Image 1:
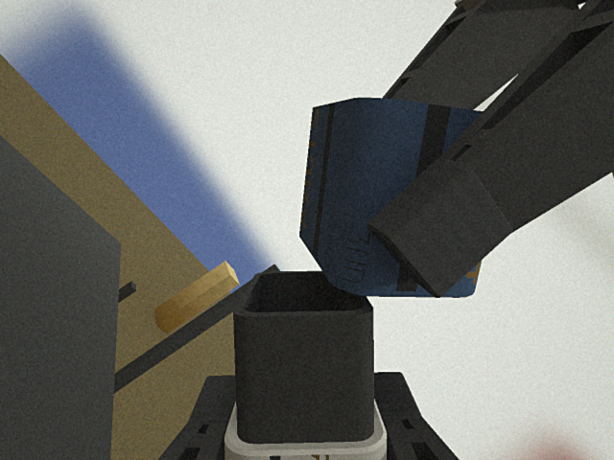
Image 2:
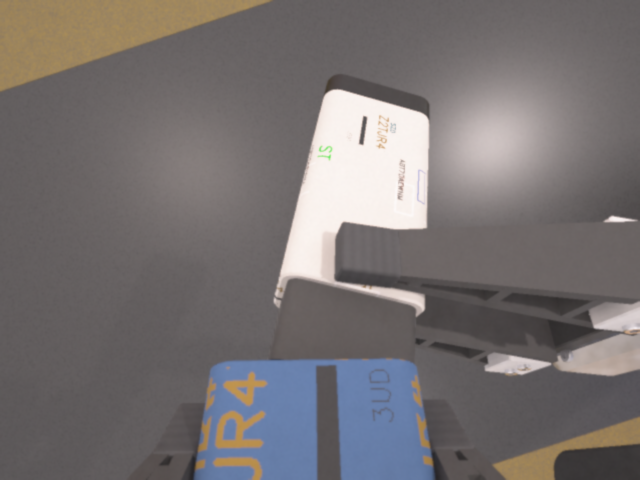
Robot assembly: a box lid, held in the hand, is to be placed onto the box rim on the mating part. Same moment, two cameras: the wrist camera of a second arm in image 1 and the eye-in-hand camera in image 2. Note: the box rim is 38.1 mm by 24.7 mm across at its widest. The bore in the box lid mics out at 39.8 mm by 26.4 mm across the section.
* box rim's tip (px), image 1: (303, 288)
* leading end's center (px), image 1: (373, 258)
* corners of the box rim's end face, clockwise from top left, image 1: (256, 271), (349, 270), (377, 314), (229, 317)
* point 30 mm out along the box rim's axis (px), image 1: (300, 147)
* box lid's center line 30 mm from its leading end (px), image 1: (393, 128)
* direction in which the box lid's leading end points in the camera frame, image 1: [-0.11, 0.96, 0.24]
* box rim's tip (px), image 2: (334, 382)
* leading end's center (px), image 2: (314, 382)
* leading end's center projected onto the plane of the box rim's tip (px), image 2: (317, 362)
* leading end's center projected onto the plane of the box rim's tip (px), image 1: (373, 278)
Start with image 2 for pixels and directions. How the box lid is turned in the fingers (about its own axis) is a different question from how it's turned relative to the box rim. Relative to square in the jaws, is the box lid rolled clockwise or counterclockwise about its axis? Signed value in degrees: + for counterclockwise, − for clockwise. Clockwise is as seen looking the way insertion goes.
0.0
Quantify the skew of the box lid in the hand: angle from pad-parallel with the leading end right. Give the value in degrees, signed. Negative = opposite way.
0.0
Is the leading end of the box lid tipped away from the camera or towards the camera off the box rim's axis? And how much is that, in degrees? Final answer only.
away, 5.2 degrees
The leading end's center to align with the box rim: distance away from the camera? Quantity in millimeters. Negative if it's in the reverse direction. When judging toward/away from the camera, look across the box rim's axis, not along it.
+17.8
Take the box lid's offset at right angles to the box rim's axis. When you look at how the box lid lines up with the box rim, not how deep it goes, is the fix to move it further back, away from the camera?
Yes
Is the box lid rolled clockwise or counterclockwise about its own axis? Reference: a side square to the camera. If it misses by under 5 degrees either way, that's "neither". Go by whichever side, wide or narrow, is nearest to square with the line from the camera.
neither
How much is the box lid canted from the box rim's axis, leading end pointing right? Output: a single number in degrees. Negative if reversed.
-10.1
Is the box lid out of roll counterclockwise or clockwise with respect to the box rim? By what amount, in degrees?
counterclockwise, 11.4 degrees
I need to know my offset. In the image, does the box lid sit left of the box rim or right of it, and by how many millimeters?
Left of it, 4.9 mm
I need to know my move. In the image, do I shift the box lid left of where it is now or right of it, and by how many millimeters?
Right of it, 4.9 mm
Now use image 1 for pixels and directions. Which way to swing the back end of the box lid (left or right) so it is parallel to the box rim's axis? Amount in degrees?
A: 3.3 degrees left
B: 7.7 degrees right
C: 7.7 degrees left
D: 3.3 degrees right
C
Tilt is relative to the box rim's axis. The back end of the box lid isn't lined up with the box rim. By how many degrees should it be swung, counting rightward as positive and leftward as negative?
-7.7°
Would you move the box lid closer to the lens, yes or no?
Yes
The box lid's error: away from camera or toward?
Away from the camera.
